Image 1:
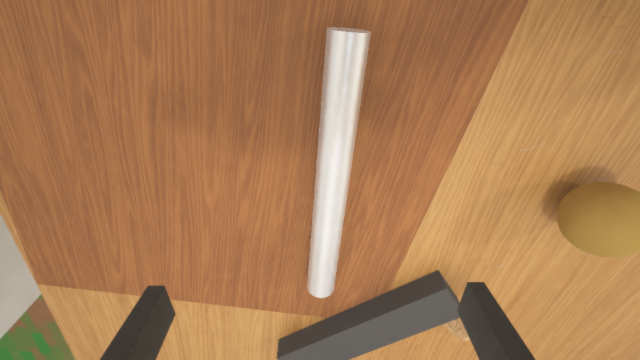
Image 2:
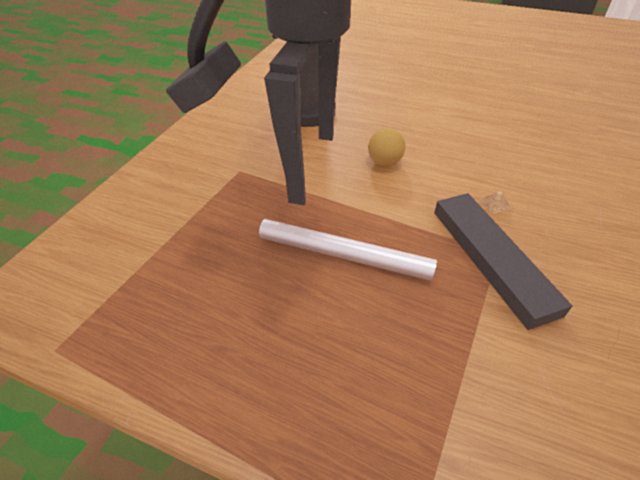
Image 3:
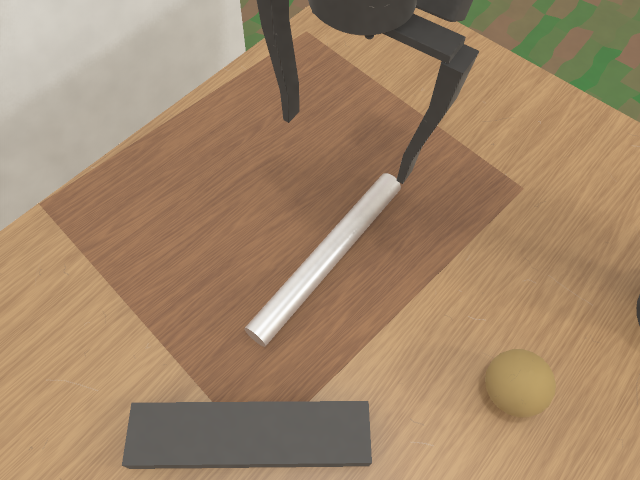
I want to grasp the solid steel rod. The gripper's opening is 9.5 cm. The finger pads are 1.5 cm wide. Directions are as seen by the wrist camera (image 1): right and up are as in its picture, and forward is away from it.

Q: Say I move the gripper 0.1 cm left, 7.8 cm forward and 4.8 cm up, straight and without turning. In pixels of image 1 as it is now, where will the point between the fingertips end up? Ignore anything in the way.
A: [316, 164]

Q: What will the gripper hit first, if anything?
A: Nothing
